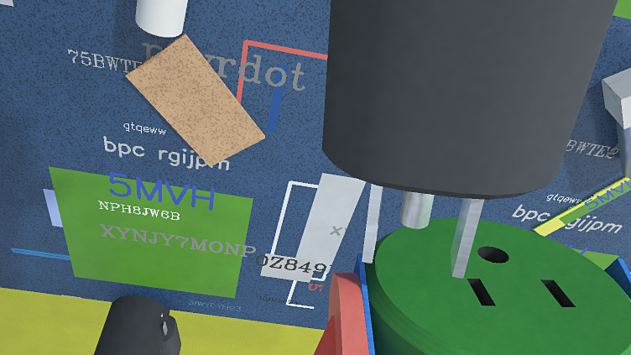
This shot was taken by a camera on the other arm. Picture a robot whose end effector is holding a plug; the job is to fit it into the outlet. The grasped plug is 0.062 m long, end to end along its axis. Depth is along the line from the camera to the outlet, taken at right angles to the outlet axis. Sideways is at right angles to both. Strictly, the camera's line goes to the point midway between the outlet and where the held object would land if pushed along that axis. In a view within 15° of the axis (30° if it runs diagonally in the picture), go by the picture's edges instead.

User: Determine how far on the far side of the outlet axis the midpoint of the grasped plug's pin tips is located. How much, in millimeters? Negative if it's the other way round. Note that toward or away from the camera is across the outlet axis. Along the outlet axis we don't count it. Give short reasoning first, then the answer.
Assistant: Tip at (412, 241), outlet at (506, 273)
Gap along the axis ≈ 8.8 mm
Pushed straight in, it lands at (404, 285)
Its miss has a component of 37.9 px towards the camera
Scale that way ≈ 3.29 px/mm
Offset = 37.9 / 3.29 = 11.5 mm
Answer: -11.5

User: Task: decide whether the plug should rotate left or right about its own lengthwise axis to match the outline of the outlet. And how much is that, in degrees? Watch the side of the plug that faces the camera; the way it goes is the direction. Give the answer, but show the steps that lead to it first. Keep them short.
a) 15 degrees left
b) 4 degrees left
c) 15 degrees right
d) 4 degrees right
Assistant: Across its tip, its midline runs from (367, 235) to (459, 249)
Matched to the outlet, that would run from (367, 241) to (457, 242)
So it's rolled about 15° left
Answer: c

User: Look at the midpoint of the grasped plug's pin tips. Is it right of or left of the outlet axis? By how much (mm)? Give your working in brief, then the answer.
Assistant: Tip at (412, 241), outlet at (506, 273)
Gap along the axis ≈ 8.8 mm
Pushed straight in, it lands at (404, 285)
Its miss has a component of 95.7 px left
Scale that way ≈ 6.26 px/mm
Offset = 95.7 / 6.26 = 15.3 mm
Answer: Left, 15.3 mm

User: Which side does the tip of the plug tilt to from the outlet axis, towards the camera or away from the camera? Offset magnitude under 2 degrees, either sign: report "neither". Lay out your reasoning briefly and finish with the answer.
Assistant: If it were straight, the plug would be seen about 59° from end-on
It's seen about 59° from end-on
Its tail end leans 59 - 59 = 0°
Answer: neither
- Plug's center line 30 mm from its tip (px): (449, 43)
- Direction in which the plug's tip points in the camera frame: [-0.01, 0.86, 0.50]
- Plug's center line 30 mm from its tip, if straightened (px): (449, 43)
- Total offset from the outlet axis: 19.1 mm
